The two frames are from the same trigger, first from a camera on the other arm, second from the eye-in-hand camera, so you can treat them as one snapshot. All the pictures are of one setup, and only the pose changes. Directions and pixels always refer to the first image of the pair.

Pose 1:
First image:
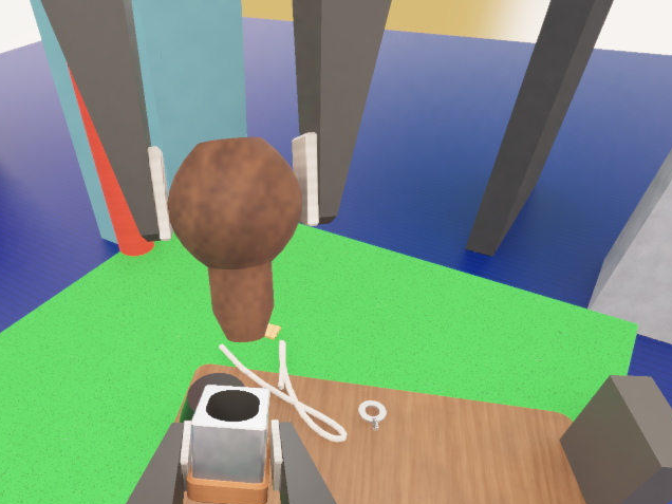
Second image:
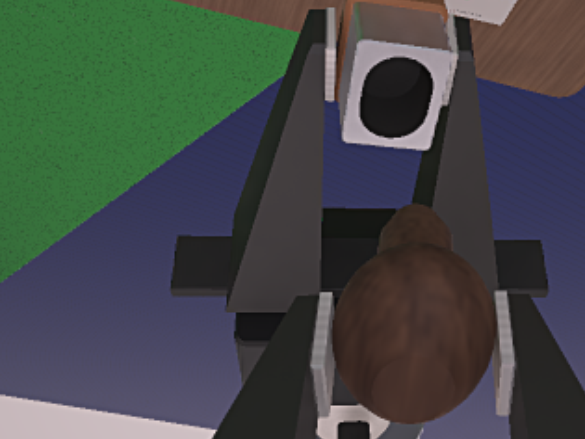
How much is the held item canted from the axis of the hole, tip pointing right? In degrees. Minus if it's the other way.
+7
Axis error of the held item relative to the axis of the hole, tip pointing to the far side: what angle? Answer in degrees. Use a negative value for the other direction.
-1
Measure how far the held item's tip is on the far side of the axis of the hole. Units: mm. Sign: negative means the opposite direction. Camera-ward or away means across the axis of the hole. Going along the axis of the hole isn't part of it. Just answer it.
-14.6
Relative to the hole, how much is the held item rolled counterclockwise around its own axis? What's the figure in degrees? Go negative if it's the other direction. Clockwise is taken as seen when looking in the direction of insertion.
+4

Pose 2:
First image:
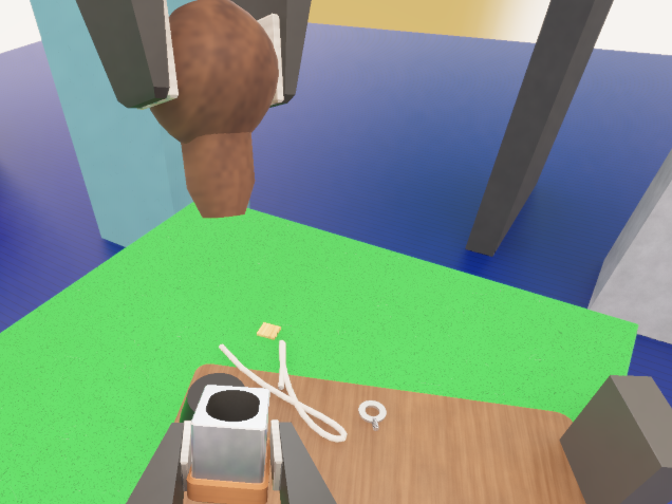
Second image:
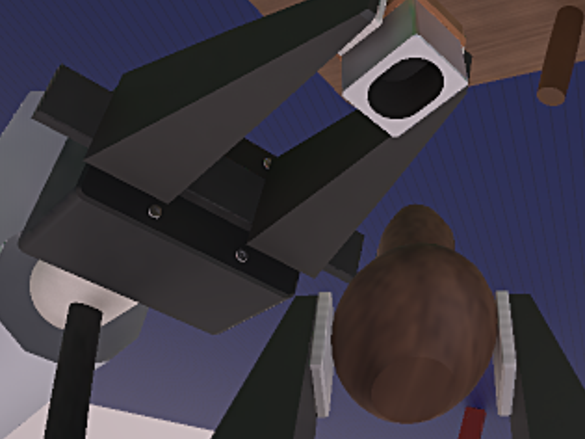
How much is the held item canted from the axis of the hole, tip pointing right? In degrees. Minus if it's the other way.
+7
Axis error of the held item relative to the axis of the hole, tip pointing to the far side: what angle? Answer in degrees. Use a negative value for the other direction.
-2
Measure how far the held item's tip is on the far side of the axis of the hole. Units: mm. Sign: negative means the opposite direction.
+2.0
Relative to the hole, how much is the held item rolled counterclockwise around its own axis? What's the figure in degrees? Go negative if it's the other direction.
+34

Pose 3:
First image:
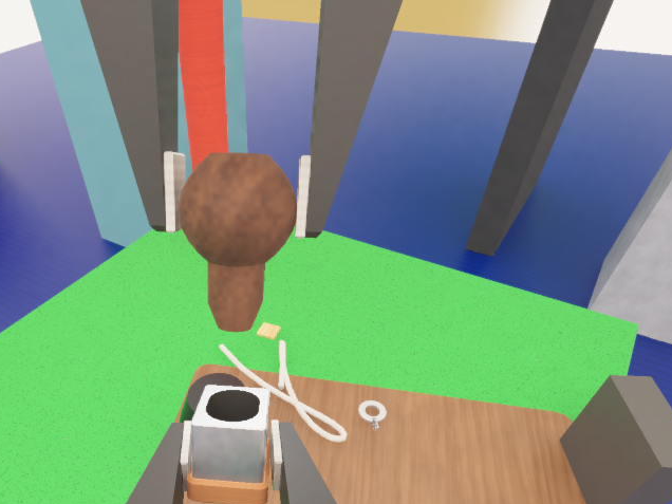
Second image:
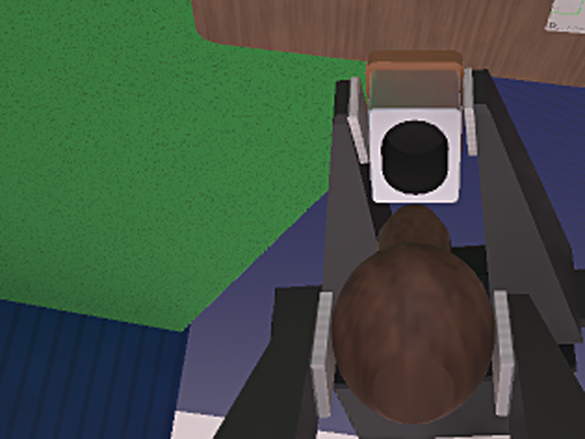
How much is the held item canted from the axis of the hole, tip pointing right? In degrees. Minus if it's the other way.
0
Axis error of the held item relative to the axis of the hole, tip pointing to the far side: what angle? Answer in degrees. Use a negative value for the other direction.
0
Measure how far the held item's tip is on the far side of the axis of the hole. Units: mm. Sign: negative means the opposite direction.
0.0
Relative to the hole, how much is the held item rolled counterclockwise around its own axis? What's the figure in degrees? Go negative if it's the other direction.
0
